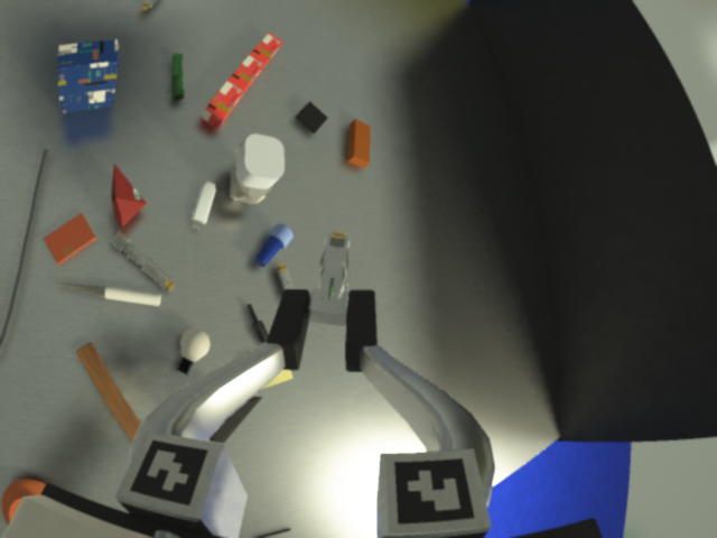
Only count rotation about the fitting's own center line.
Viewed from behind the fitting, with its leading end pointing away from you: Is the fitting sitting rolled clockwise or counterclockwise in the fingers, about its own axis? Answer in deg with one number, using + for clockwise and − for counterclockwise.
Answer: 9

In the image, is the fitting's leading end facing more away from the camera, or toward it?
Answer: away

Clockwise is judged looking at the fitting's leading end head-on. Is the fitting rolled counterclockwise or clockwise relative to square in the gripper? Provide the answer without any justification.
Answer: counterclockwise
